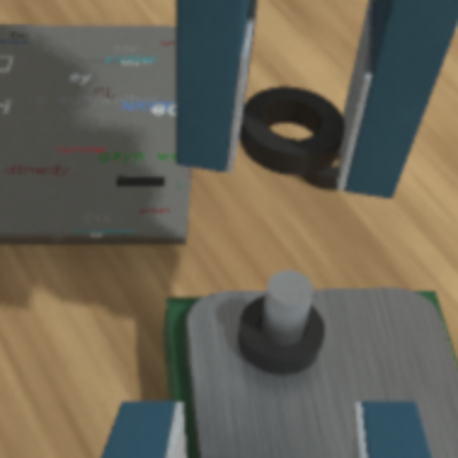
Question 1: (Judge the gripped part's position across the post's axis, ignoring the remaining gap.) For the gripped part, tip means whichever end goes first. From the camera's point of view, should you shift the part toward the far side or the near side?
The near side

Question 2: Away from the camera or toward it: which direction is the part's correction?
Toward the camera.

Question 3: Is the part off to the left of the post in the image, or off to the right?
It's off to the left.

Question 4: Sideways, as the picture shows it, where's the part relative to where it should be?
Too far left

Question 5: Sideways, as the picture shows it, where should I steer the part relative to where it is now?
Further right
